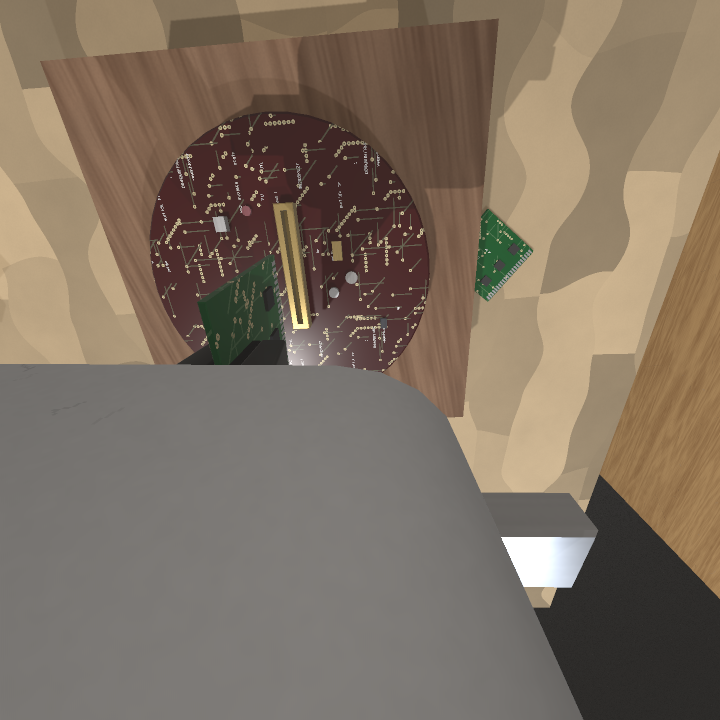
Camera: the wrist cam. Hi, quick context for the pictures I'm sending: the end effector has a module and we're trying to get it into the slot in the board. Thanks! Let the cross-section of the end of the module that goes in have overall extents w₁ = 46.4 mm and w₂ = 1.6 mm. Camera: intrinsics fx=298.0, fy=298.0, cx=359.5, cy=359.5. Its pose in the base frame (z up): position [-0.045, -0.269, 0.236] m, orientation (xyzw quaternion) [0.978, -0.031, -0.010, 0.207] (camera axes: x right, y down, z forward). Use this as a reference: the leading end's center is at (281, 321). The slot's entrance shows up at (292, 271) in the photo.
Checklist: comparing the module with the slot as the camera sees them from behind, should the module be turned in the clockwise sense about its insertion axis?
No
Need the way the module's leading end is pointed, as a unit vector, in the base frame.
[0.02, 0.10, -0.99]
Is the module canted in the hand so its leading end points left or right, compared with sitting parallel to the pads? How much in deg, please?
0.6° right
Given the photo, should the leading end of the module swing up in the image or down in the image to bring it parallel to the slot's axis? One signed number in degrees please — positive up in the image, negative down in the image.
-5.8
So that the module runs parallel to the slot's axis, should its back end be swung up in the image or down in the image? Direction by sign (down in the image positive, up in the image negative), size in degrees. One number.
-5.8
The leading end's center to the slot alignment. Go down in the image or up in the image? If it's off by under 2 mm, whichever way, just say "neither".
up
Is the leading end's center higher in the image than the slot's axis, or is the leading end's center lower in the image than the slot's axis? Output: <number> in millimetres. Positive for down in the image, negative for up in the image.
14
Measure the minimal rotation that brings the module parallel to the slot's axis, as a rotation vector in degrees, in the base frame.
[-6, 1, 0]
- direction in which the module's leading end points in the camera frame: [0.02, -0.49, 0.87]
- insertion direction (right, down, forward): [0.01, -0.41, 0.91]
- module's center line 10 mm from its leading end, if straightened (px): (273, 329)
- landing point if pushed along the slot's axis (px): (297, 302)
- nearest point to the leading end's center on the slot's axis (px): (274, 282)
